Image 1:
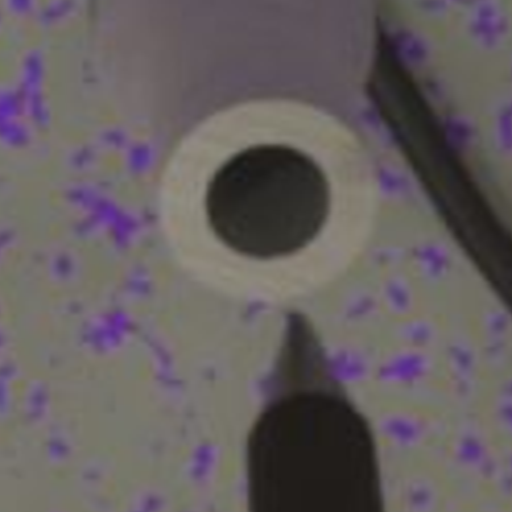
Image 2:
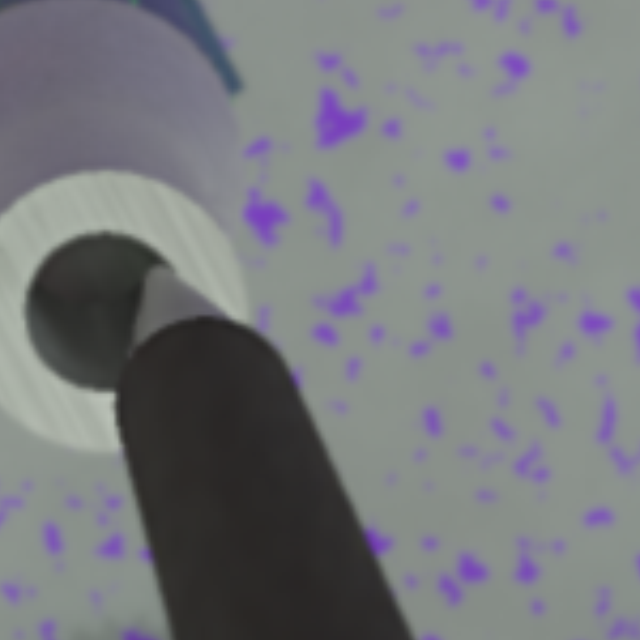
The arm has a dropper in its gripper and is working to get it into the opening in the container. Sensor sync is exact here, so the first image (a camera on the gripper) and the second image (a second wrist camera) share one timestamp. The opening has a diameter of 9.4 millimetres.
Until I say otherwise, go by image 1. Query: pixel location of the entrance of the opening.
[268, 202]

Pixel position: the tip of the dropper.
[297, 321]

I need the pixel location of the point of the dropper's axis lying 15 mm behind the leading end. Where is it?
[307, 417]

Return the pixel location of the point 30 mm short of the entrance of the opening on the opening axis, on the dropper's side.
[305, 384]

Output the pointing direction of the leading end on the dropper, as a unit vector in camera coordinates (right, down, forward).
[0.05, -0.45, 0.89]

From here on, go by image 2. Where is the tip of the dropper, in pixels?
[160, 279]

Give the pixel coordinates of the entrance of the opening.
[105, 311]

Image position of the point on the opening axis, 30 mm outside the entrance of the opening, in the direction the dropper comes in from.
[140, 490]

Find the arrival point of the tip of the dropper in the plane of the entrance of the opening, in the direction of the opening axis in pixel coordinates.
[147, 232]

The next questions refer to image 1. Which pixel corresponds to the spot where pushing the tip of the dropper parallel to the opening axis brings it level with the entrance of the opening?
[285, 262]

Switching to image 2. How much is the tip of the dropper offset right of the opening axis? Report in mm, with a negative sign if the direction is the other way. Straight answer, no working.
+3

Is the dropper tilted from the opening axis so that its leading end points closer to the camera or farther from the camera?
Closer

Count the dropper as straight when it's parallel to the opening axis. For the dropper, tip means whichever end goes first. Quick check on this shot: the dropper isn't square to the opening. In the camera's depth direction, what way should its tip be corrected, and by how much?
Away from the camera, 2°

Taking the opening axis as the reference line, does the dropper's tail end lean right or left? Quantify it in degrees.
1 degree right

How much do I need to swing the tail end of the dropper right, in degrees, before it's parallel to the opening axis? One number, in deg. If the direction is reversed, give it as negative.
-1

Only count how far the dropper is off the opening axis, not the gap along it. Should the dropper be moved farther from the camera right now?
Yes

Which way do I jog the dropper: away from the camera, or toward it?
away

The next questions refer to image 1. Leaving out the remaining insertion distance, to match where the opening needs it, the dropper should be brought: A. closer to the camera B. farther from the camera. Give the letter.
A

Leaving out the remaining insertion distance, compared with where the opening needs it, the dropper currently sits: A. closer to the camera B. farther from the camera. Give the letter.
B
